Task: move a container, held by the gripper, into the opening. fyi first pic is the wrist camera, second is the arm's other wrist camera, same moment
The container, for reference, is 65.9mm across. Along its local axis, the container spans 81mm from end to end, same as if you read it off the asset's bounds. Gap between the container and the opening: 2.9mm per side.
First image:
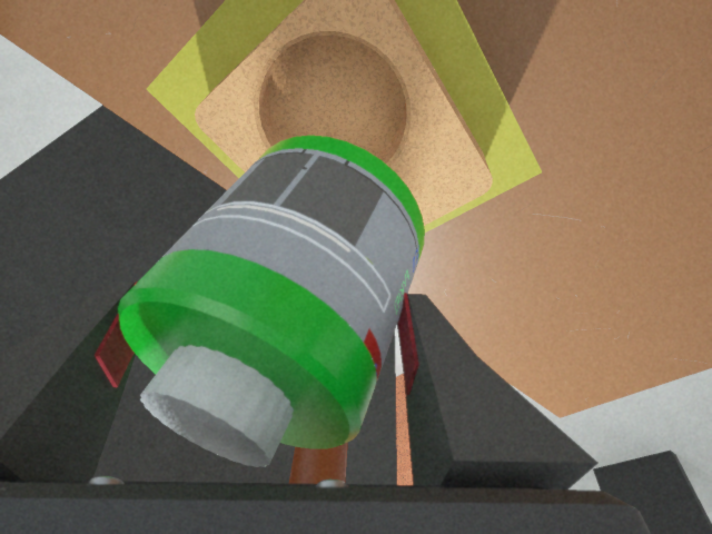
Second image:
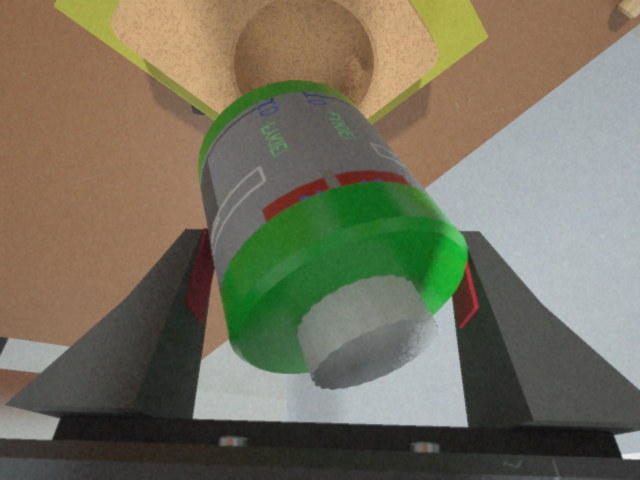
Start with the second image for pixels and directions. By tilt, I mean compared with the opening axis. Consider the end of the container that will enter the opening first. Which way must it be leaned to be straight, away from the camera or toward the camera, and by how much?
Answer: Toward the camera, 5°
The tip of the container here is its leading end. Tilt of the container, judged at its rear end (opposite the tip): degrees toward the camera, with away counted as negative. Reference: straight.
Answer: 5°
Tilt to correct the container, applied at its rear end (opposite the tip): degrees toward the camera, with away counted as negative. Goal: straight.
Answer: -5°
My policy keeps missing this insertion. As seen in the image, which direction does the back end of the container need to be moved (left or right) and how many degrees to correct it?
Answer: Left, 16 degrees
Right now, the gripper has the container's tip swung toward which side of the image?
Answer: Left
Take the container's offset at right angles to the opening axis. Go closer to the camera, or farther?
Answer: Farther.
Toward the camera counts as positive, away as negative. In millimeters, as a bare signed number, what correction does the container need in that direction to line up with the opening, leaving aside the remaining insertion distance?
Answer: -5
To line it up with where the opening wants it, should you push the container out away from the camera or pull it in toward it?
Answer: Push out
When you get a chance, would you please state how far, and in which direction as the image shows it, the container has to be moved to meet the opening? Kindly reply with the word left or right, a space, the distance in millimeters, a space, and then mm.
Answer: right 9 mm
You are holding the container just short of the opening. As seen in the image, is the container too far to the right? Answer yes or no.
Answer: No
